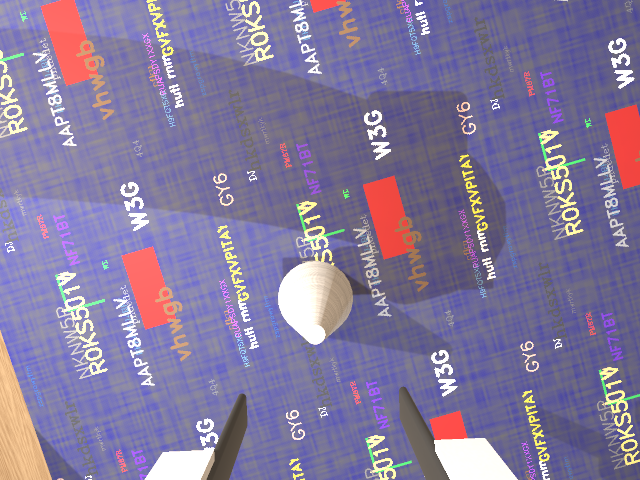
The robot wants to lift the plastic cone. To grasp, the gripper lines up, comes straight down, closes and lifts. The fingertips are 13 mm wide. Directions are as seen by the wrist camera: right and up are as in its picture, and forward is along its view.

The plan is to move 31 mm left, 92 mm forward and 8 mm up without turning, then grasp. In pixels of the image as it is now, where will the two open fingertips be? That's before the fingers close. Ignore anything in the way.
(229, 324) and (315, 320)

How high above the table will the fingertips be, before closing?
62 mm

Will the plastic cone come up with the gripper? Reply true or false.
false
